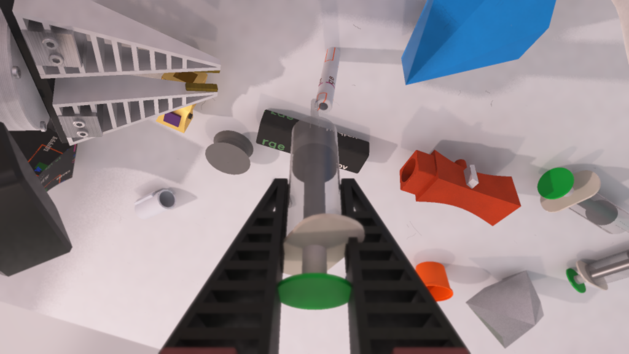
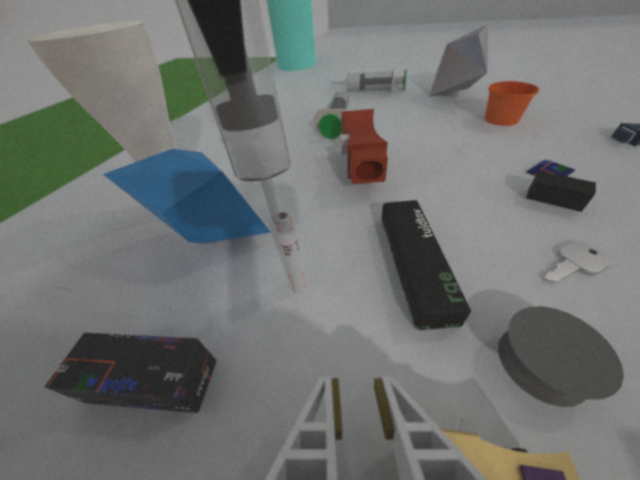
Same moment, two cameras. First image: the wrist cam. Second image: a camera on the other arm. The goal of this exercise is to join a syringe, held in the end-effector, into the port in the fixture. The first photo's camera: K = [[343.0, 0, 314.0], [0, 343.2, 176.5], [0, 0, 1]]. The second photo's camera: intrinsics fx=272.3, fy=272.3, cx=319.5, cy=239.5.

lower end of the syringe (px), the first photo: x=314, y=101
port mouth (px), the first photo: x=323, y=106
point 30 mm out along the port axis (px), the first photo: x=315, y=148
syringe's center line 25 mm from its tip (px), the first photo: x=314, y=135
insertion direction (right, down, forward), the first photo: [0.13, -0.75, 0.65]
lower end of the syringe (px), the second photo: x=277, y=223
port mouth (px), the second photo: x=282, y=215
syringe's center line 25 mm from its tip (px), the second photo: x=261, y=164
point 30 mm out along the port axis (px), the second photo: x=266, y=148
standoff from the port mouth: 0.3 mm
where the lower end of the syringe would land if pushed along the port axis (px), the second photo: x=277, y=223
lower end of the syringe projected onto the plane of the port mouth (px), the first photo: x=314, y=100
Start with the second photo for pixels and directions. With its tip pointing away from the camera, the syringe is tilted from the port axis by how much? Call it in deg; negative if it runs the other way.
-7
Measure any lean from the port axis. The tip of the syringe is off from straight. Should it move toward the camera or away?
away
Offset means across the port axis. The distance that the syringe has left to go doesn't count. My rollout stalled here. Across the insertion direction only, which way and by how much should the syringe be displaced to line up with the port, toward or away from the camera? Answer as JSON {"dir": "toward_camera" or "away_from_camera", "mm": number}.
{"dir": "away_from_camera", "mm": 4.5}
